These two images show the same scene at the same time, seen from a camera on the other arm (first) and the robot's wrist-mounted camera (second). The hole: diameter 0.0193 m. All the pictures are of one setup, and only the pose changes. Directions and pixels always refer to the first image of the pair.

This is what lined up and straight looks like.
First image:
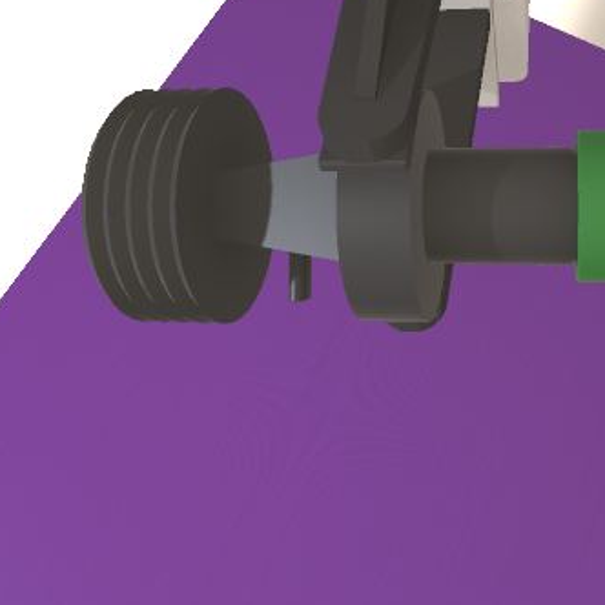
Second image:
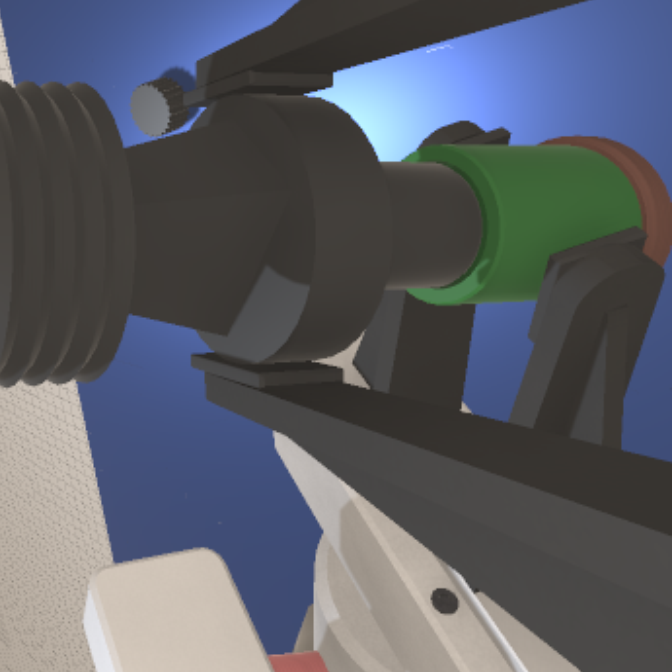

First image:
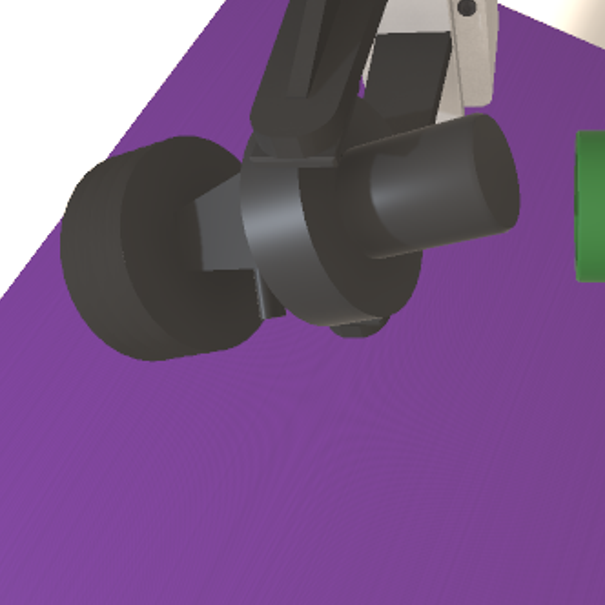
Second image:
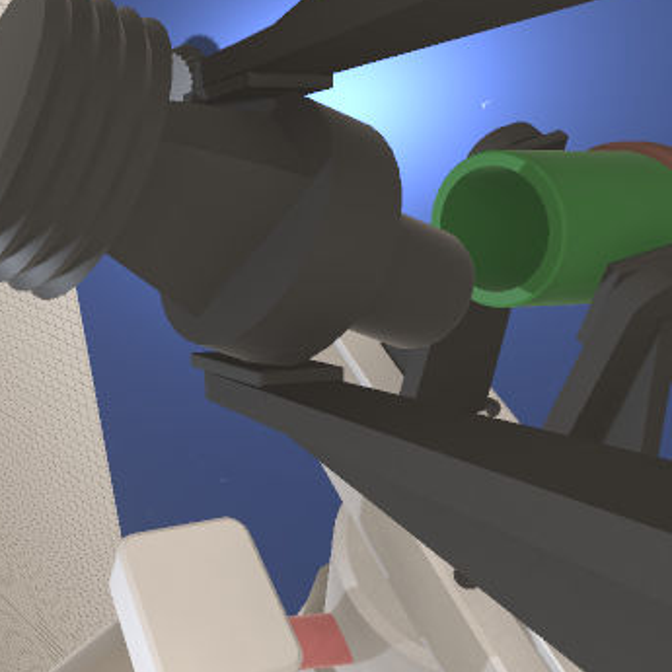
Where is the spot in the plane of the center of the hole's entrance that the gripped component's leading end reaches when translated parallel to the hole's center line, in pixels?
(577, 170)

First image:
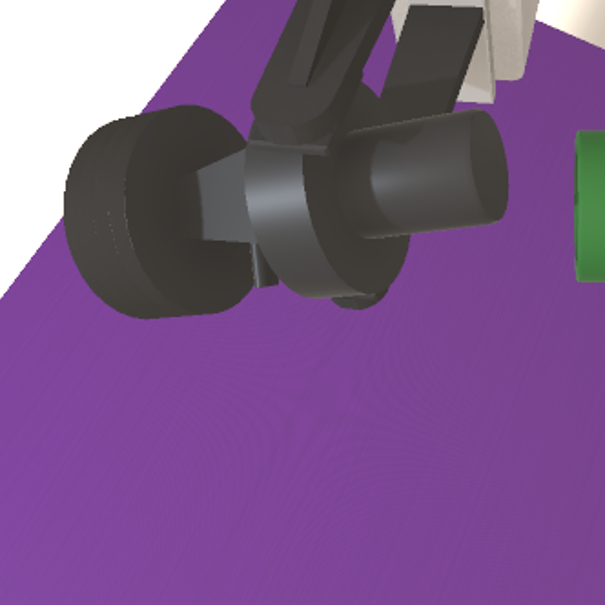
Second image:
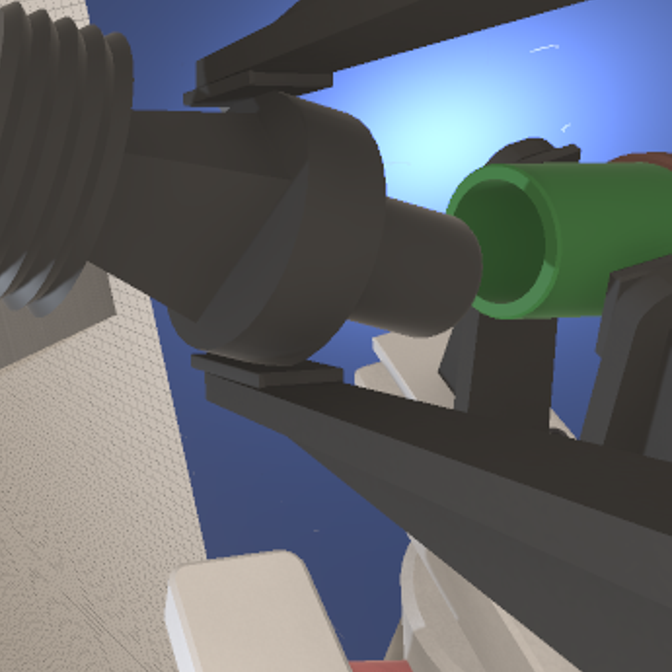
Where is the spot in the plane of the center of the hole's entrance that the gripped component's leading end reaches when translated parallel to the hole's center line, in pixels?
(576, 164)

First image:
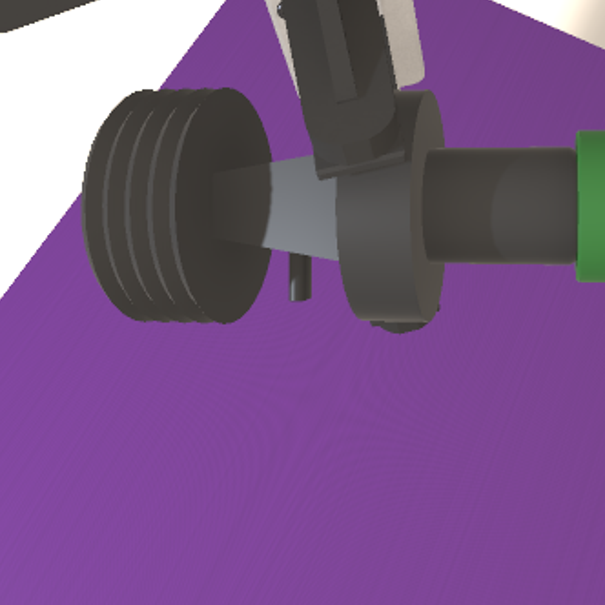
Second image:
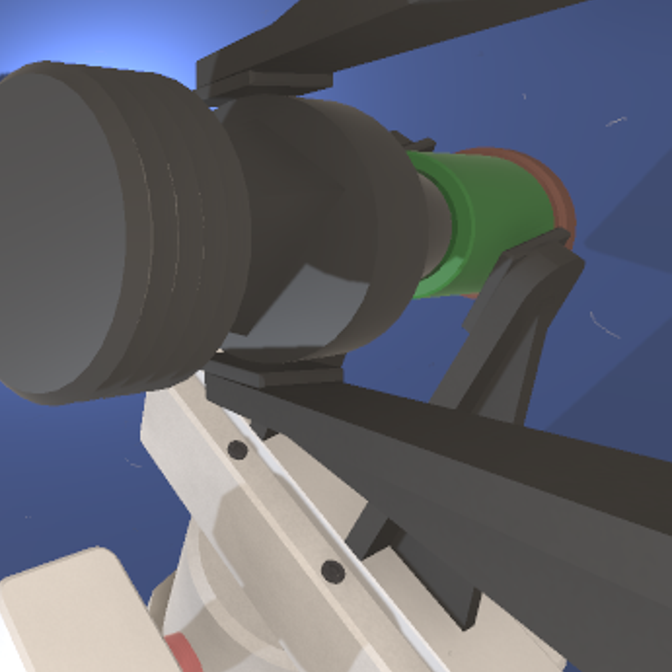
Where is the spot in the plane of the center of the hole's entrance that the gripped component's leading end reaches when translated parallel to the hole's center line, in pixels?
(576, 205)

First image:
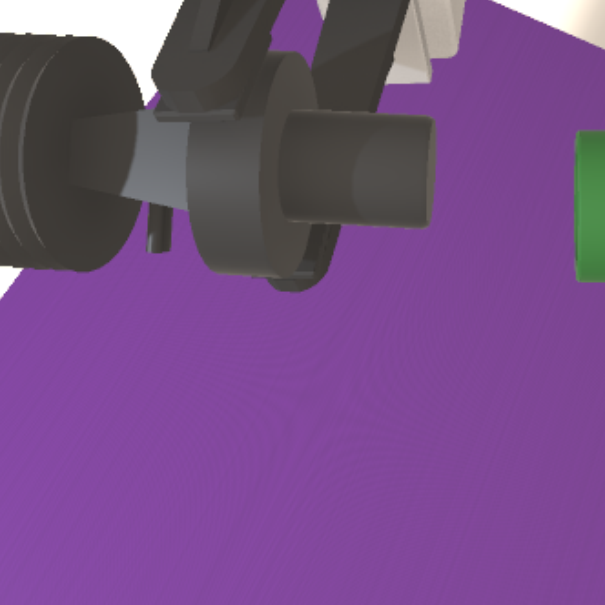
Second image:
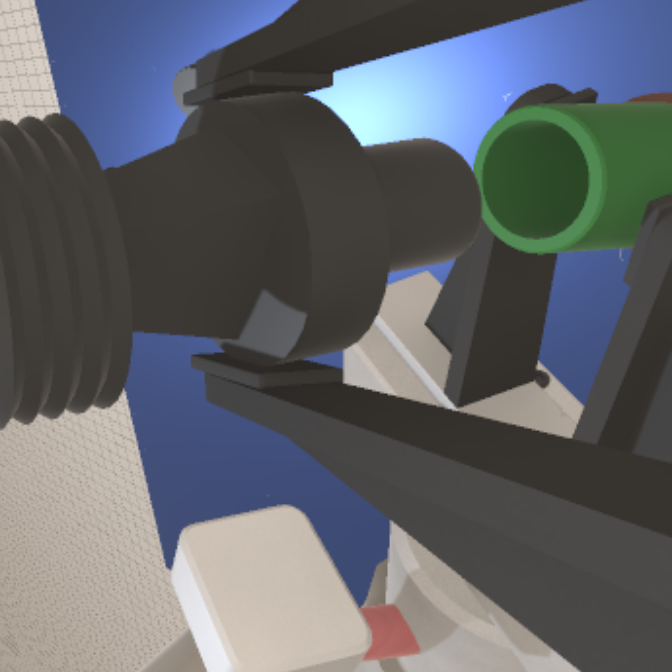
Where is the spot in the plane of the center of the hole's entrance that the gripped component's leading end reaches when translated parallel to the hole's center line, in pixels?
(575, 172)

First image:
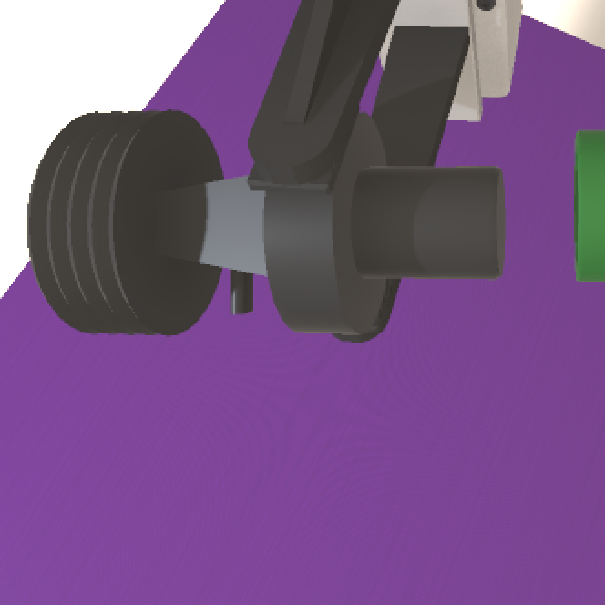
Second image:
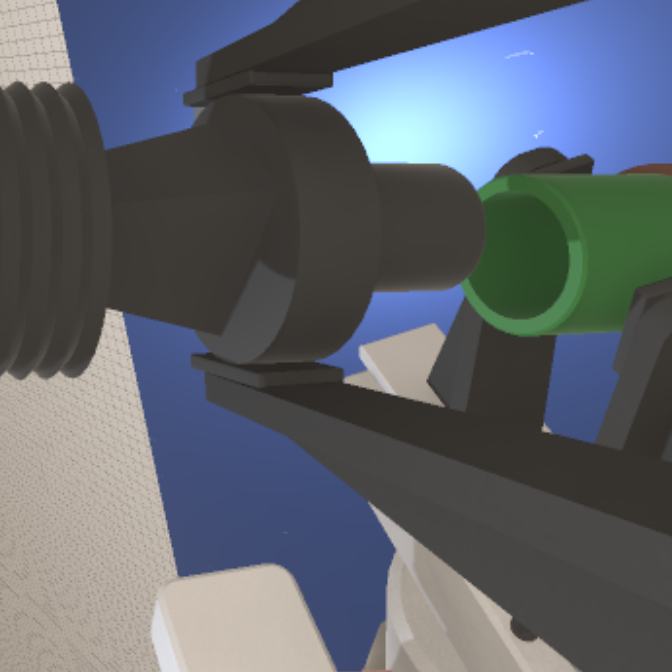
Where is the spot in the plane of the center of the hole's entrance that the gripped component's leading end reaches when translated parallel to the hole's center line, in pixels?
(575, 222)
